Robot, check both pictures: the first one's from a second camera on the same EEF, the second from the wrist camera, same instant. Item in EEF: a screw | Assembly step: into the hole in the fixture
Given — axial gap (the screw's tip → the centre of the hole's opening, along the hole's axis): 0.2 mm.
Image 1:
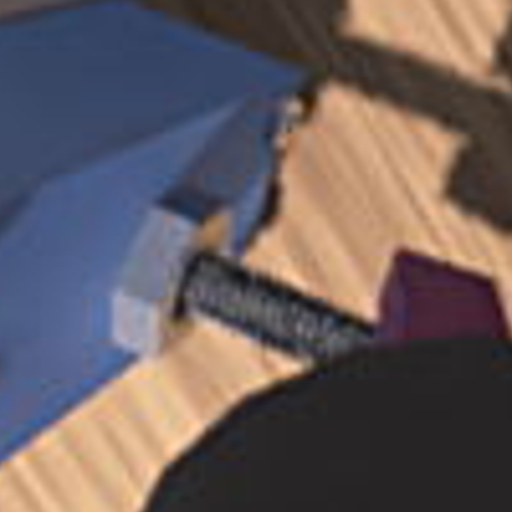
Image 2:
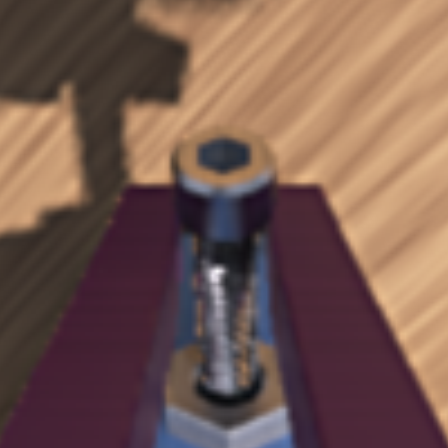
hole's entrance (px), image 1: (195, 283)
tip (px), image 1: (200, 281)
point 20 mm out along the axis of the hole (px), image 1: (360, 357)
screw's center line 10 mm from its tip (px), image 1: (281, 317)
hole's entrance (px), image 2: (229, 378)
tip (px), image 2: (228, 372)
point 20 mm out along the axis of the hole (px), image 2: (228, 272)
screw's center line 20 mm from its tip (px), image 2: (226, 267)
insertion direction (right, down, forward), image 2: [0.01, 0.74, 0.67]
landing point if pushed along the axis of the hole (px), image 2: (228, 373)
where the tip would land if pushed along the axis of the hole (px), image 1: (198, 280)

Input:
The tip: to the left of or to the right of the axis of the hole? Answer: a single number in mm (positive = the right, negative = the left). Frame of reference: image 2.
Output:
0

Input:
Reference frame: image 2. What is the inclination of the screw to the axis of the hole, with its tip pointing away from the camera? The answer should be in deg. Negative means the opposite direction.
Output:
+1

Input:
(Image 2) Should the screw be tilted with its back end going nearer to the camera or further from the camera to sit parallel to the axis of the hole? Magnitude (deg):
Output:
further, 1°
